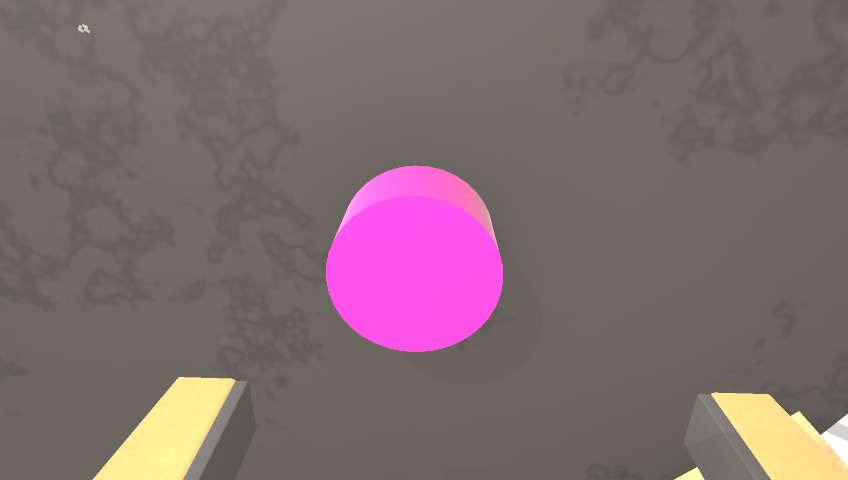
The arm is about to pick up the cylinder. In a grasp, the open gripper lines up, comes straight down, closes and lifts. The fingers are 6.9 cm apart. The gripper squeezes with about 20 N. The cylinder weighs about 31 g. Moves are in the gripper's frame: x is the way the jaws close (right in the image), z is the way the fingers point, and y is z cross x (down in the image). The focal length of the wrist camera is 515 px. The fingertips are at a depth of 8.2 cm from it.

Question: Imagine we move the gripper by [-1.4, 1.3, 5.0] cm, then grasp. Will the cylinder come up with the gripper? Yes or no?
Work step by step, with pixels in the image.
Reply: Open fingertips: [269, 304] and [536, 311]
Their height above the table: 2.0 cm
Way in: clear.
The fingers overlap it by 0.4 cm from their tips.
Width at the pads: 3.9 cm
Once gripped, the pads press on it about 15° from head-on.
Weight: about 31 g
Center of mass: [416, 257], 1.1 cm horizontally from the middle of where it's gripped
The pads can hold that.
Answer: Yes
